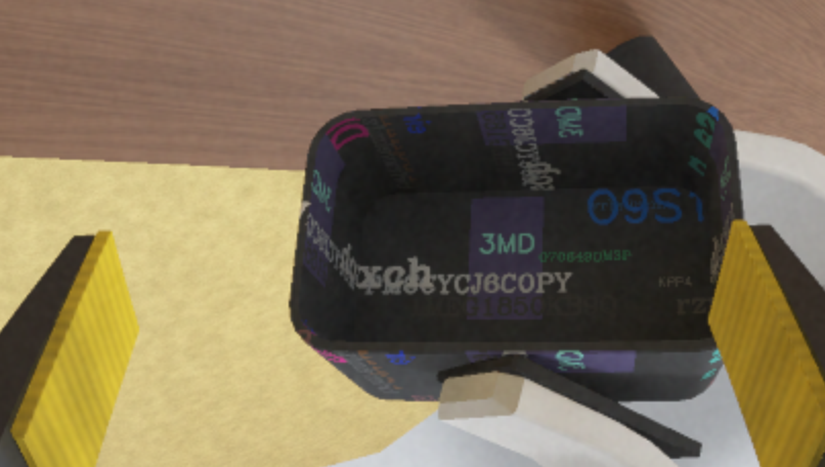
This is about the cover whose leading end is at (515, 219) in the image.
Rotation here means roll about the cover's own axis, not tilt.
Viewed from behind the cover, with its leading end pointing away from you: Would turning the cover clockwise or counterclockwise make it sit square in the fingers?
counterclockwise

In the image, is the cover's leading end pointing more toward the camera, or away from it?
toward
